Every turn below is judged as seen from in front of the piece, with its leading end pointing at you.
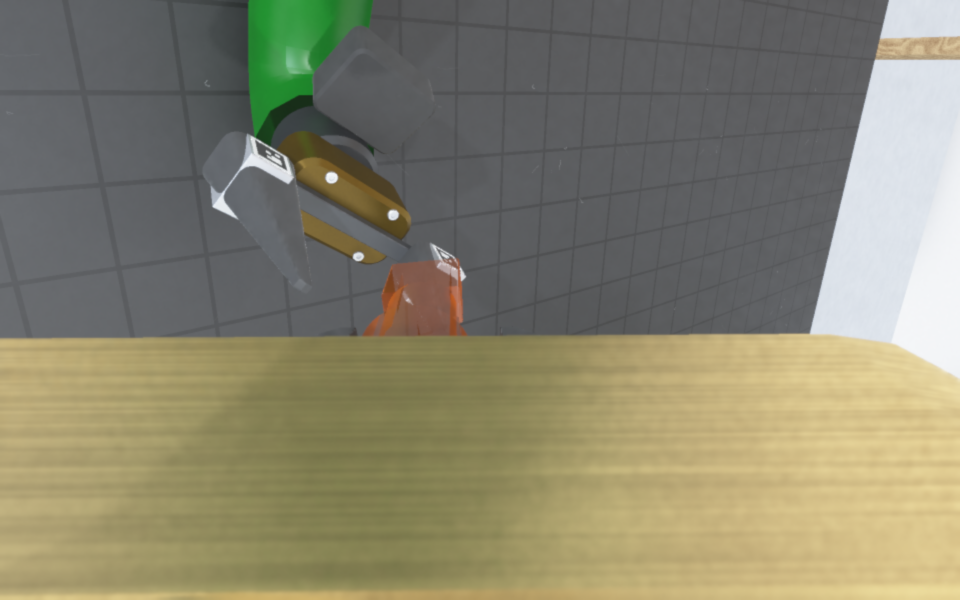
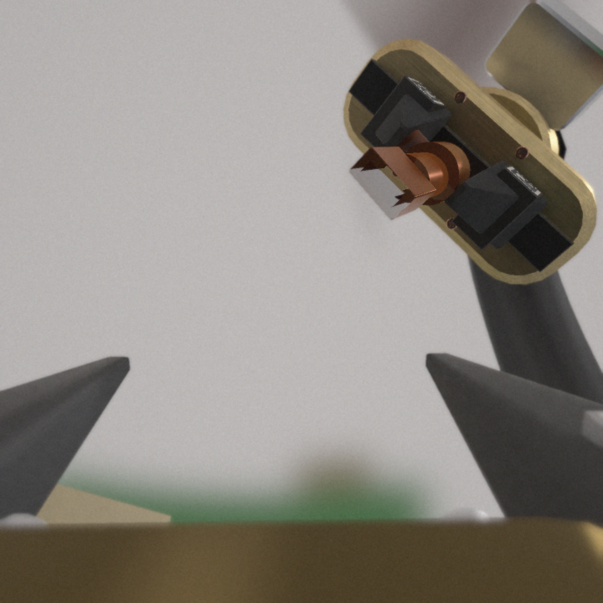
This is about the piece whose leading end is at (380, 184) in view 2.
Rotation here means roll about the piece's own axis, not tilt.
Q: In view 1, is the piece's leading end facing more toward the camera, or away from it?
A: away

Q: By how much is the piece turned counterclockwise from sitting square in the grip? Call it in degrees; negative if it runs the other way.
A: -5.2
